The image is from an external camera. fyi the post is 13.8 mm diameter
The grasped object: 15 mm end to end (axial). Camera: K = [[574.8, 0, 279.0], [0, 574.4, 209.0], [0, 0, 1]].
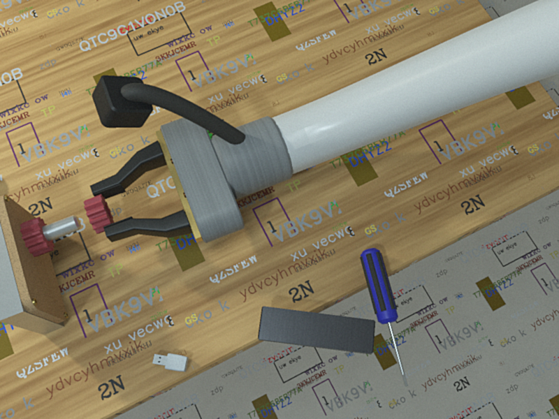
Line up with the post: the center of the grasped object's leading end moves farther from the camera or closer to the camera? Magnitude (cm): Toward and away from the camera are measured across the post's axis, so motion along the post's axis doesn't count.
Can't tell exactly from this view: somewhere between 1.30 cm closer and 0.40 cm farther. I'd look again from closer, or from another side.

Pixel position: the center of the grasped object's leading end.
(91, 217)

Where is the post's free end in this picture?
(78, 221)

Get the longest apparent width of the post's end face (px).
11 px

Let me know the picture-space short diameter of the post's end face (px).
2 px

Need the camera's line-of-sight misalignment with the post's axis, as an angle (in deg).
79°

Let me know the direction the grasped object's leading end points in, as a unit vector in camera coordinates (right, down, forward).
[-0.93, 0.36, -0.12]

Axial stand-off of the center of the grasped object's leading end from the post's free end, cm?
1.09 cm

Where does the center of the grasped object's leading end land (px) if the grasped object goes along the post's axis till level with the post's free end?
(79, 221)

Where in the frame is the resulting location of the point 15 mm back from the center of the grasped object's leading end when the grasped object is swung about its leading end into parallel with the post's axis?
(107, 211)
